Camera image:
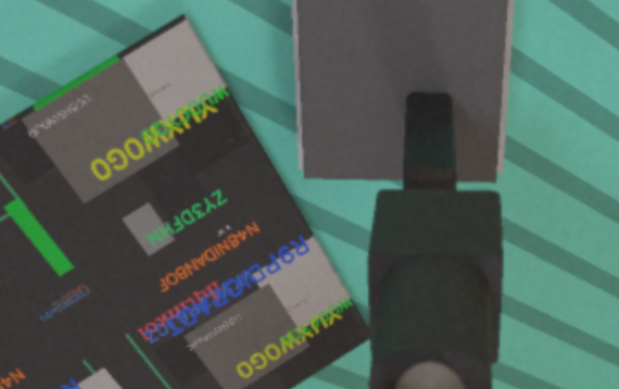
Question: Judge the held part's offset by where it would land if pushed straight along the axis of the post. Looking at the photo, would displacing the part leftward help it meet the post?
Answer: Yes

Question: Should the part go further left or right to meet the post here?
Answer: left

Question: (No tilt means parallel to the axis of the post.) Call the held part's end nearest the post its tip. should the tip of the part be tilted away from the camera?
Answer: yes

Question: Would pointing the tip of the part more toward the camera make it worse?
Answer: Yes

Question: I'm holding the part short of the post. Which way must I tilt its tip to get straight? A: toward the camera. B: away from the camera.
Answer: B

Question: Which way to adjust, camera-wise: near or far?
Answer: Far.

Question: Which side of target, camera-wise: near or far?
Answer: Near.

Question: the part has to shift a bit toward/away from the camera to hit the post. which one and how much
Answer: away, 1 mm

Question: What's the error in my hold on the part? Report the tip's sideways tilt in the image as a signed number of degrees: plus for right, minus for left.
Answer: 2°
